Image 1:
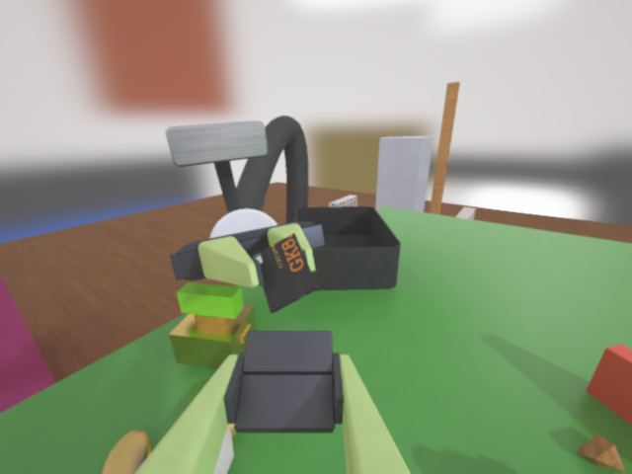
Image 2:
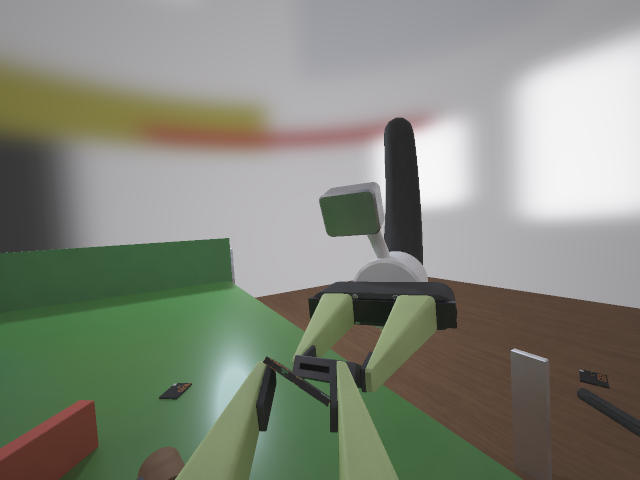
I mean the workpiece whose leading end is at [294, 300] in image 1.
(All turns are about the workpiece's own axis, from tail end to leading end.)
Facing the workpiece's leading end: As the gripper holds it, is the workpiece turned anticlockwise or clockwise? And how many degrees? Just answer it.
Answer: 30° anticlockwise
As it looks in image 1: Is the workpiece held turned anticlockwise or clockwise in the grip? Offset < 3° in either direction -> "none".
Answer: anticlockwise
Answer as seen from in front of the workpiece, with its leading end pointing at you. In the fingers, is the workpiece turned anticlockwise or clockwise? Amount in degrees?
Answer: 30° anticlockwise
